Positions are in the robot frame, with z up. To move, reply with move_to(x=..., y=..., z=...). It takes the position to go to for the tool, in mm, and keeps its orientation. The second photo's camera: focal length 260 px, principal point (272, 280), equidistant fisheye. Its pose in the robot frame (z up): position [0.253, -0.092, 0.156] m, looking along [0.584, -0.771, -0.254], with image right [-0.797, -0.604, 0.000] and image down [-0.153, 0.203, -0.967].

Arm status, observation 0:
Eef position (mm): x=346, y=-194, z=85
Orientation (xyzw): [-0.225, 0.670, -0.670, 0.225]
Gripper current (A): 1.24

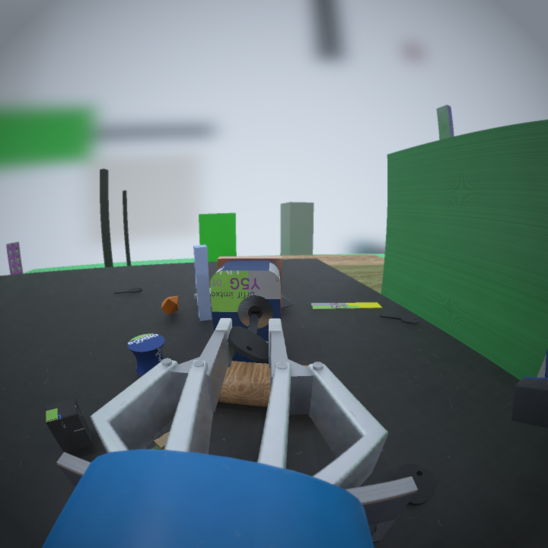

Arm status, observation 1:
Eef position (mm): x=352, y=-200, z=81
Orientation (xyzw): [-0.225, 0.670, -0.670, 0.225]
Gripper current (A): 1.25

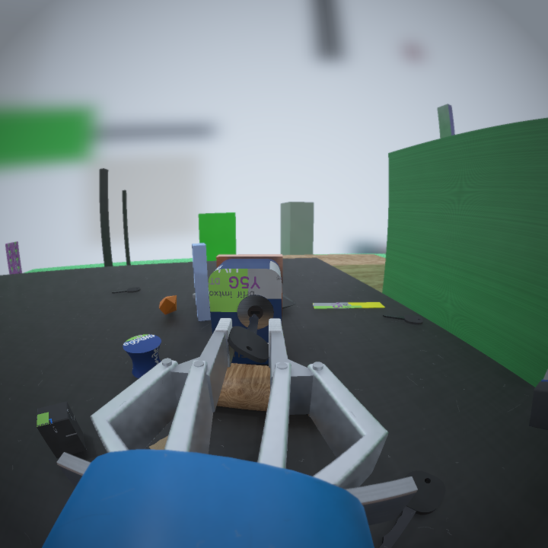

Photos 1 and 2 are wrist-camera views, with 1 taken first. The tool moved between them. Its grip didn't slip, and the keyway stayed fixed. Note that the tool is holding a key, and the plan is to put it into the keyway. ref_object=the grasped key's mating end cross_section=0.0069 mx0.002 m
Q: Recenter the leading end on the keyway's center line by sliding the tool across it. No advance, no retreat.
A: move_to(x=352, y=-200, z=75)
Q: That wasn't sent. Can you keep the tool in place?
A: move_to(x=352, y=-200, z=81)
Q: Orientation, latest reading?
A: [-0.225, 0.670, -0.670, 0.225]
